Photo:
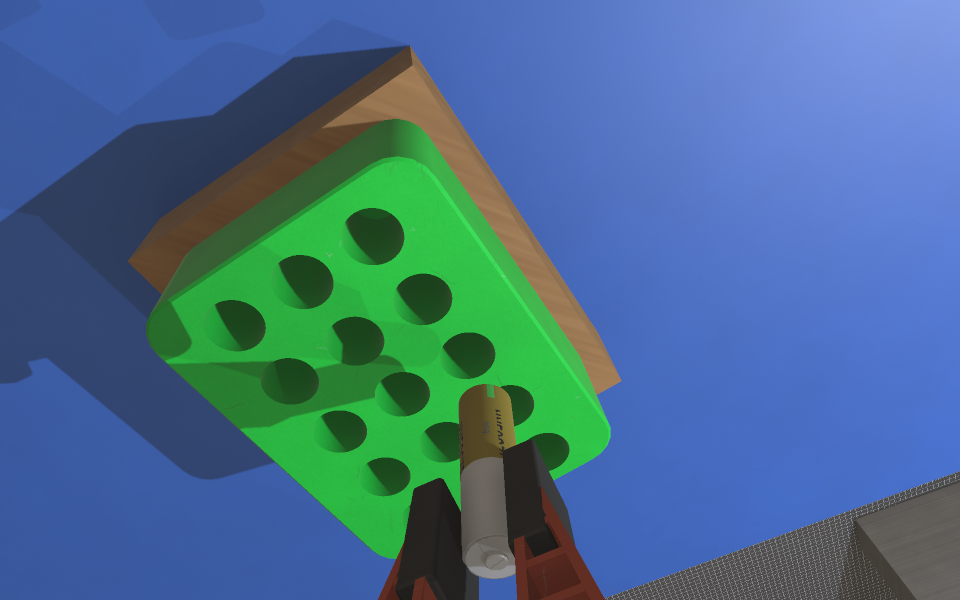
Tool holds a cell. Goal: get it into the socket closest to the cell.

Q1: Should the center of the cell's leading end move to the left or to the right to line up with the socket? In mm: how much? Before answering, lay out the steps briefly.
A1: Leading end at (484, 403), socket at (467, 356)
Gap along the axis ≈ 23.6 mm
Pushed straight in, it lands at (475, 355)
Its miss has a component of 7.9 px to the right
Scale that way ≈ 3.33 px/mm
Offset = 7.9 / 3.33 = 2.4 mm
Answer: 2.4 mm left
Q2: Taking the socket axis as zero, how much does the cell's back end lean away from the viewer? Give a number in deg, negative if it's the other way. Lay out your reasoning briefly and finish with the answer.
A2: Leading end at (484, 403)
50 mm back along its center line: (496, 558)
If it were straight, that would be at (513, 551)
The difference has a component of 4.1 px away from the viewer
At about 3.3 px/mm, that's 4.1 / 3.3 = 1.2 mm
Its back end leans asin(1.2 / 50) = 1° that way, so its leading end points toward the viewer
Answer: +1
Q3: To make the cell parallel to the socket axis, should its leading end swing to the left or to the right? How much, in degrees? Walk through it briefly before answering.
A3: Leading end at (484, 403)
50 mm back along its center line: (496, 558)
If it were straight, that would be at (513, 551)
The difference has a component of 17.9 px to the left
At about 4.79 px/mm, that's 17.9 / 4.79 = 3.7 mm
Its back end leans asin(3.7 / 50) = 4° that way, so its leading end points to the right
Answer: 4° left
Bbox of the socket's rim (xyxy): [439, 332, 495, 379]
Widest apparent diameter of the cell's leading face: 53 px
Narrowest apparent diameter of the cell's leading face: 41 px
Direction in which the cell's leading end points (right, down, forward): [-0.04, -0.51, 0.86]
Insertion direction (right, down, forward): [-0.11, -0.47, 0.87]
